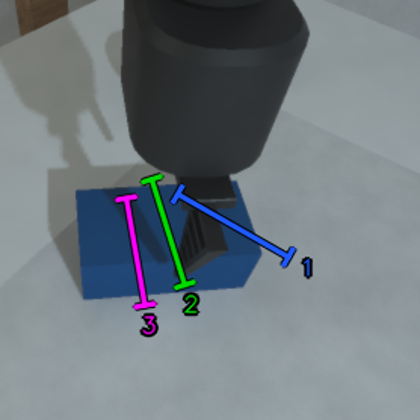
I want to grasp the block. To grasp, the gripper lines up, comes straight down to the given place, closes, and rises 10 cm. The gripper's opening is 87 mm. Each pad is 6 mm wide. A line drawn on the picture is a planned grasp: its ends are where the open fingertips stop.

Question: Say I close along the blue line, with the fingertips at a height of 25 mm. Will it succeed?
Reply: No
